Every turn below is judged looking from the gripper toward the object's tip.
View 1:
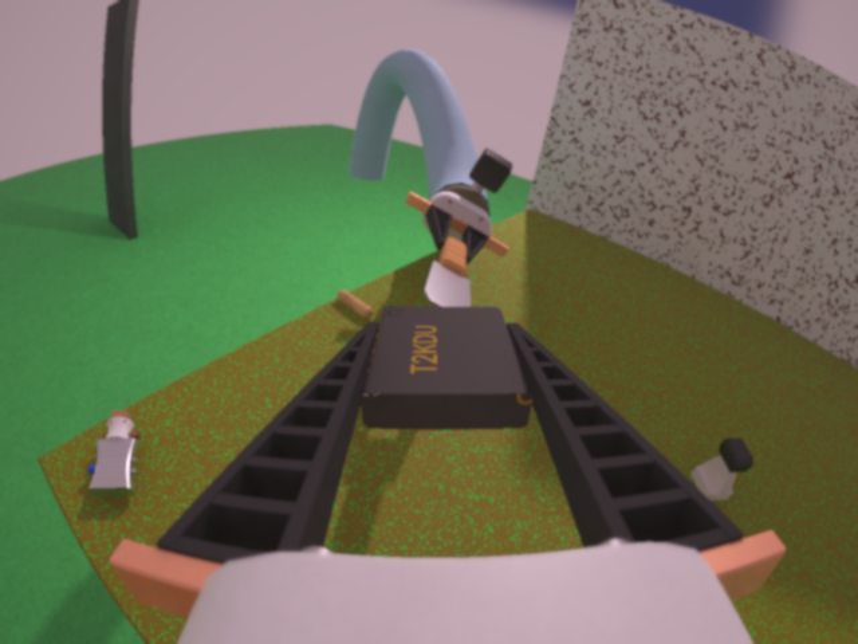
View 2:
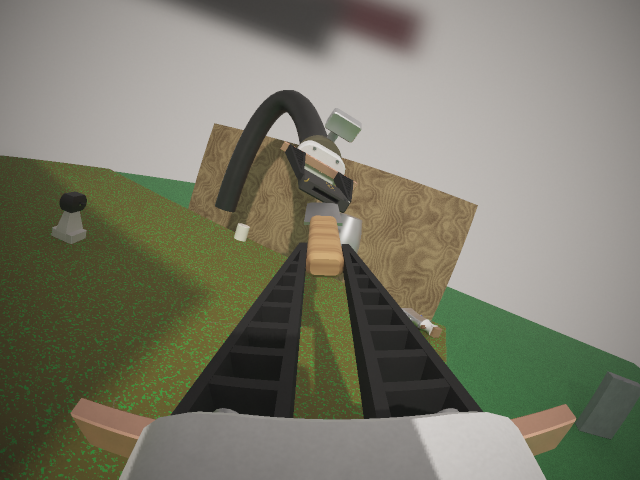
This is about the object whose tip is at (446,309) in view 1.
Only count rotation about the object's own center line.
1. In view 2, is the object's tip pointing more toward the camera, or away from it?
away
